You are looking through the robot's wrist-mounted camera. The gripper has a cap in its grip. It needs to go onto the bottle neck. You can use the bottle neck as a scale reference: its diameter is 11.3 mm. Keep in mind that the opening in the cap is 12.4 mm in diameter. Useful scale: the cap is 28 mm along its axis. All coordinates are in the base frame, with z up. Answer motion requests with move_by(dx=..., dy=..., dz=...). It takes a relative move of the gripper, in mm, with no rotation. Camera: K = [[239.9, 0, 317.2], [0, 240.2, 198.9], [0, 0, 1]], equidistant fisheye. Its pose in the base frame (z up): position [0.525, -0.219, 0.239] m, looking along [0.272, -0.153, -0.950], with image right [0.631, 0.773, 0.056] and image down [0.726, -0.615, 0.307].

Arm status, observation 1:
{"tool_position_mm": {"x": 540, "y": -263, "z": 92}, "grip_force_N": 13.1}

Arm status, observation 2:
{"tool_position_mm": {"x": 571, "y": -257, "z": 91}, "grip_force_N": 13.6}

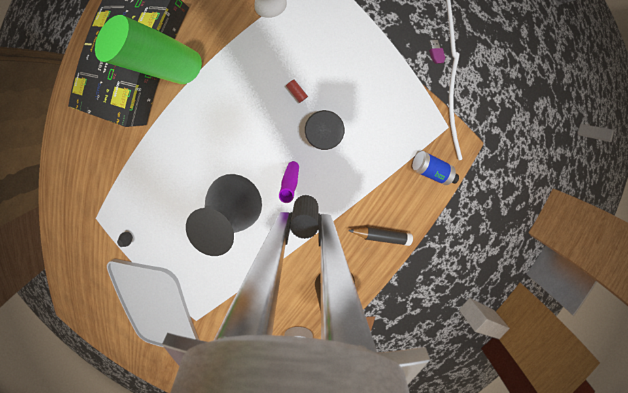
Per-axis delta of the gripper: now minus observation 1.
{"x": 31, "y": 6, "z": -1}
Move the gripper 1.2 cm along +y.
move_by(dx=0, dy=12, dz=0)
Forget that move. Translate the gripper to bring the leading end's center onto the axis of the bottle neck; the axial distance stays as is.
move_by(dx=-14, dy=-7, dz=0)
